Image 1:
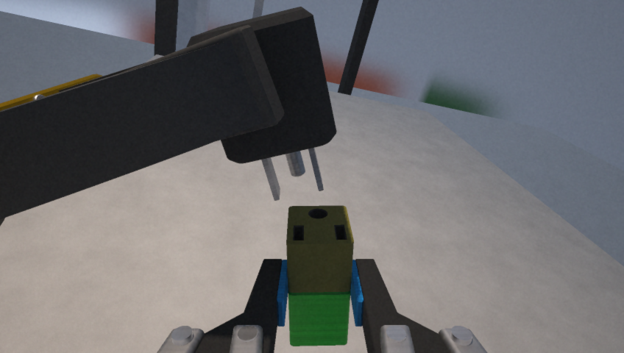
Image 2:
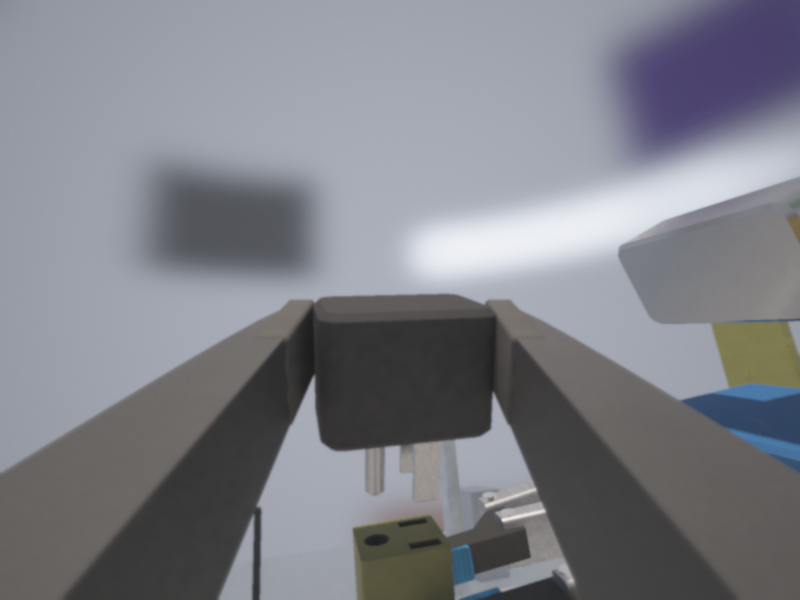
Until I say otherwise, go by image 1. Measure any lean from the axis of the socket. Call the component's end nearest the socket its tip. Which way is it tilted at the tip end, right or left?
right
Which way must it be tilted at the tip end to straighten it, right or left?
left
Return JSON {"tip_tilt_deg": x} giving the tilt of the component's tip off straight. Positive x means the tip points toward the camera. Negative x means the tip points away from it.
{"tip_tilt_deg": -2}
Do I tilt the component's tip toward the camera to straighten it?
Yes.
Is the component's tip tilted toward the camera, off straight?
No.
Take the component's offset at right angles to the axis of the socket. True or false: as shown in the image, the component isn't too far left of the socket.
False
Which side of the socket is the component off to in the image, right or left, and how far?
Left, 6.1 mm
